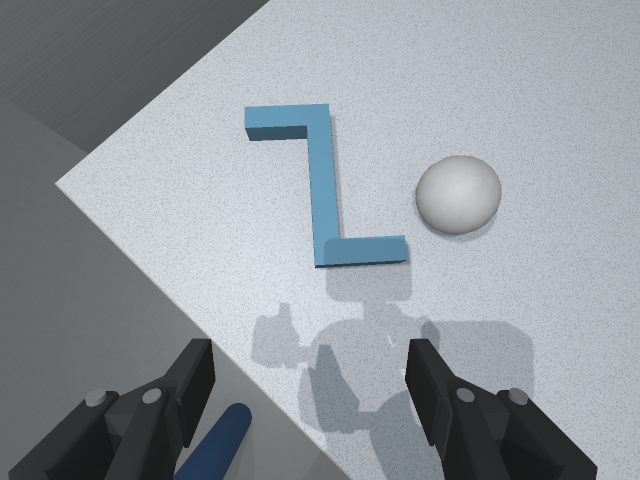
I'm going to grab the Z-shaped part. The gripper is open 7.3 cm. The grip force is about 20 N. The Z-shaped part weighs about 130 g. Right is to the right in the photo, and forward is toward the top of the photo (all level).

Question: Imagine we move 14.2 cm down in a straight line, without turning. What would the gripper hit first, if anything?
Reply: Nothing
